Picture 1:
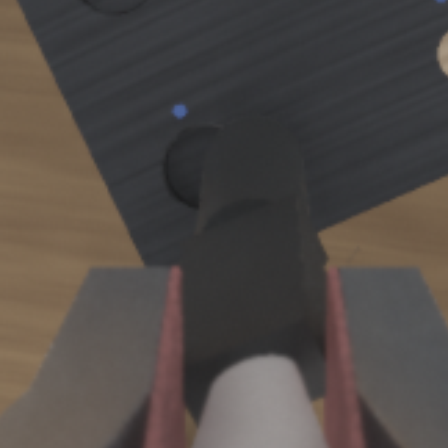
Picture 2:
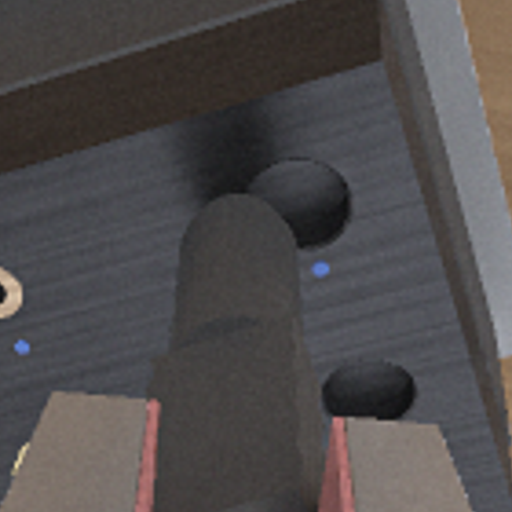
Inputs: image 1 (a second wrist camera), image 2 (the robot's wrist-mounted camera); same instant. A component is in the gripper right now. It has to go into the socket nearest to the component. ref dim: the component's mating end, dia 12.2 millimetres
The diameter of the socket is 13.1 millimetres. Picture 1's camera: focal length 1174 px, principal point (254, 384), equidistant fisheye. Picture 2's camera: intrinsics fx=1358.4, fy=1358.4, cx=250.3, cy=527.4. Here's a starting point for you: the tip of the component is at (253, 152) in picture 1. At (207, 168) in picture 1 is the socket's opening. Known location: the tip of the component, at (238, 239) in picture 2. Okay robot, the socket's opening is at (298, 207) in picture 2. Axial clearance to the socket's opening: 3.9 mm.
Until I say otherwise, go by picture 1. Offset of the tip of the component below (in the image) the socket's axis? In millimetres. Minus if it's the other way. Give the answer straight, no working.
-2.8
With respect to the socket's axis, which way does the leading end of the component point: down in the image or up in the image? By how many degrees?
14° up
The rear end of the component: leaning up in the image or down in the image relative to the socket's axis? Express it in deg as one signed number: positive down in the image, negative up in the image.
14
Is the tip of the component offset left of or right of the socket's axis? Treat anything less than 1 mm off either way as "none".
right
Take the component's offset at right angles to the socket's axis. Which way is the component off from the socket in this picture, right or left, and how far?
Right, 7.1 mm
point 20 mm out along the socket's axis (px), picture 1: (201, 183)
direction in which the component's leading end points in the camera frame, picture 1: [0.00, -0.50, 0.86]
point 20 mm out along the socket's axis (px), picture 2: (298, 308)
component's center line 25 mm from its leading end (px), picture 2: (237, 326)
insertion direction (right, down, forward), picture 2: [0.02, -0.74, 0.67]
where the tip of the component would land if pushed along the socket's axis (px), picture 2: (239, 220)
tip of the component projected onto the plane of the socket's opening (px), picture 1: (253, 150)
